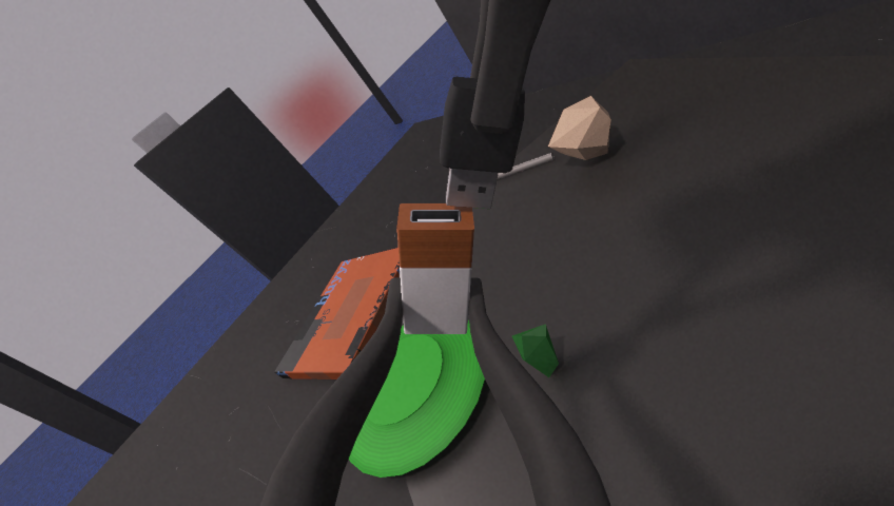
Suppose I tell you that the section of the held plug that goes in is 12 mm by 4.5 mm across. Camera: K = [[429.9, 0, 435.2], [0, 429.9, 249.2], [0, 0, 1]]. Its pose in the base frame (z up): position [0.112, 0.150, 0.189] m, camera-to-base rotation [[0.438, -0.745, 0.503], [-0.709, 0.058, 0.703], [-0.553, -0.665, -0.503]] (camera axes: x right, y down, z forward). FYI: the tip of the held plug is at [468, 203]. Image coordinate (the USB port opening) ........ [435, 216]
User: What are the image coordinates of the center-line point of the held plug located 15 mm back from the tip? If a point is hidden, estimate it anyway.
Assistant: [476, 151]
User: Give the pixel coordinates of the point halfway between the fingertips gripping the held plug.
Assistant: [487, 117]
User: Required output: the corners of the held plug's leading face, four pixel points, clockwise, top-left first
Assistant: [445, 197], [489, 201], [491, 209], [446, 205]
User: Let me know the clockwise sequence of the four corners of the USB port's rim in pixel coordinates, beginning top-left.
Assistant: [412, 210], [458, 210], [459, 221], [411, 221]
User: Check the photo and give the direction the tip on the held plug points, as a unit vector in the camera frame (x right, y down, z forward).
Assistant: [-0.10, 0.79, 0.60]
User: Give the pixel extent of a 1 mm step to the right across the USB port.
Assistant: 3.8
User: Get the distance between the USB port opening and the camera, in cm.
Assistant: 11.5 cm
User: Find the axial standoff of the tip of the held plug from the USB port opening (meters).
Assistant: 0.002 m
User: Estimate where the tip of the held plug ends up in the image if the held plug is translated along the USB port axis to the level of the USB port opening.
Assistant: [467, 209]
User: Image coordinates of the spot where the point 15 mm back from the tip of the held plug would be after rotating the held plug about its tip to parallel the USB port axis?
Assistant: [471, 152]
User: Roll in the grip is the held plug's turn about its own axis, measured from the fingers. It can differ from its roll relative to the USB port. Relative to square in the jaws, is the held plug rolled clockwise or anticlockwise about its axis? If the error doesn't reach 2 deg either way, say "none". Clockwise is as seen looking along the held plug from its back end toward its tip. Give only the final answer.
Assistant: none
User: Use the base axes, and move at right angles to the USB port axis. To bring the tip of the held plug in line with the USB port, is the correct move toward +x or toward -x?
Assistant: -x
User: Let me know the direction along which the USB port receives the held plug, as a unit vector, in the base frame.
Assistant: [-0.26, 0.49, -0.83]
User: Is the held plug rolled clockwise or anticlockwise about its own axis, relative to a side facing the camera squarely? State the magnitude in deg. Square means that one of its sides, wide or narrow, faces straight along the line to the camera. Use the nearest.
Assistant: Anticlockwise, 8 deg
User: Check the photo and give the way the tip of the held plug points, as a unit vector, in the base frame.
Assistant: [-0.33, 0.54, -0.77]
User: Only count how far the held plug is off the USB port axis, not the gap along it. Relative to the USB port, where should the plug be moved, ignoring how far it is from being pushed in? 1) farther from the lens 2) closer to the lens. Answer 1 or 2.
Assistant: 2
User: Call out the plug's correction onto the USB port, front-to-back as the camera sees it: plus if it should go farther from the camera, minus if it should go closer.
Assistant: -4 mm
